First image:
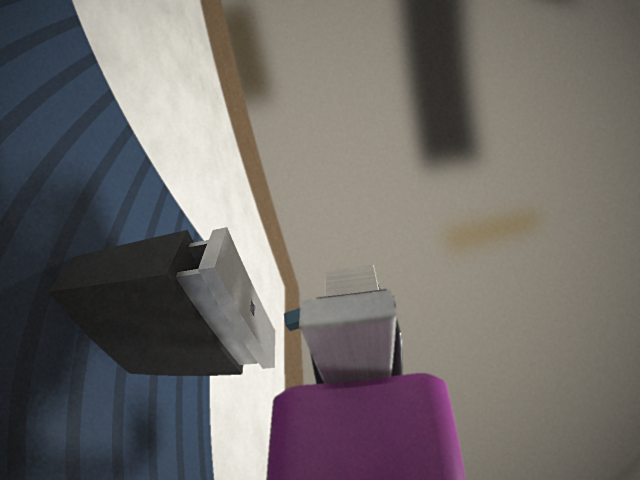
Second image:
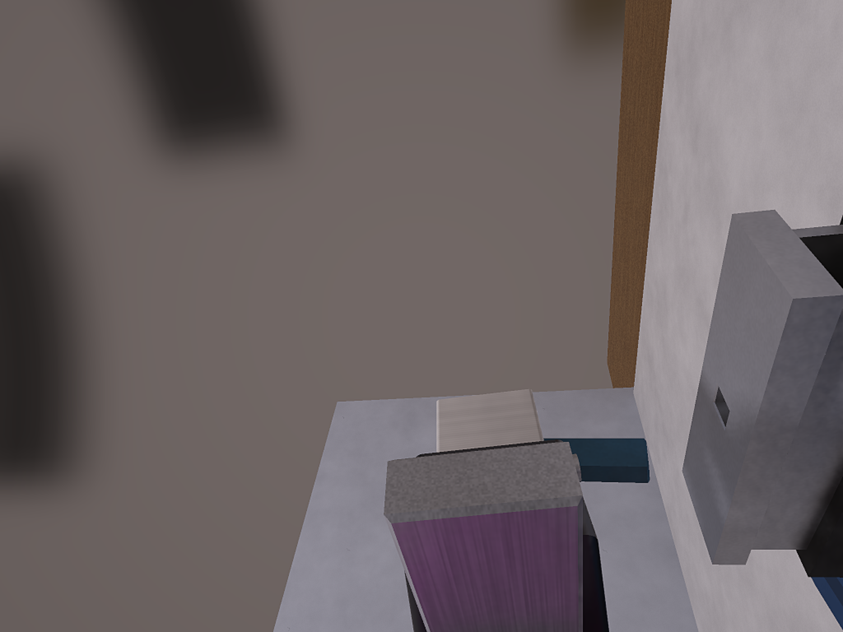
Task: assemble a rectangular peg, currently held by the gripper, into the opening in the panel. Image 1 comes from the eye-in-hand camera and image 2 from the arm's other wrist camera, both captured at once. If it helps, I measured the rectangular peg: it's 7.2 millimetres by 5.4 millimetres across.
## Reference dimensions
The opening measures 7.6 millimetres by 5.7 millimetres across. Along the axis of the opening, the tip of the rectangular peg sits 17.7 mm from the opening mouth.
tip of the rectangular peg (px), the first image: (286, 322)
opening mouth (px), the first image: (253, 307)
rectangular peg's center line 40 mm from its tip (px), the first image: (368, 293)
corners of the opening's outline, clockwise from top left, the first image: (251, 298), (255, 305), (254, 317), (250, 310)
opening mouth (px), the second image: (720, 406)
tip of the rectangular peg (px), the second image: (648, 460)
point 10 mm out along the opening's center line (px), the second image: (671, 408)
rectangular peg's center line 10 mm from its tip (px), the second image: (597, 459)
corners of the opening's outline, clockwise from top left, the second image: (717, 384), (728, 410), (724, 428), (713, 402)
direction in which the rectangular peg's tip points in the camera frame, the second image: [0.94, -0.08, -0.34]
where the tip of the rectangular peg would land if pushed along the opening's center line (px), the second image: (741, 458)
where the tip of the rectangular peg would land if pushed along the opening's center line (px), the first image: (250, 327)
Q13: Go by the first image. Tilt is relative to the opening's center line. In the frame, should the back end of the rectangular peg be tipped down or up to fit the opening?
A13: down
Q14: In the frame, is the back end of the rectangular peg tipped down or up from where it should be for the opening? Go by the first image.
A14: up
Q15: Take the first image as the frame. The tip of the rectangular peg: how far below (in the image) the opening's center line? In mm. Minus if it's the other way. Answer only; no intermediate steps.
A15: 9
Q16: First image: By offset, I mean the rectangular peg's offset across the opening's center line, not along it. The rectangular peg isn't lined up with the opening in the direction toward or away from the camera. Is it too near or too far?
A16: Too near
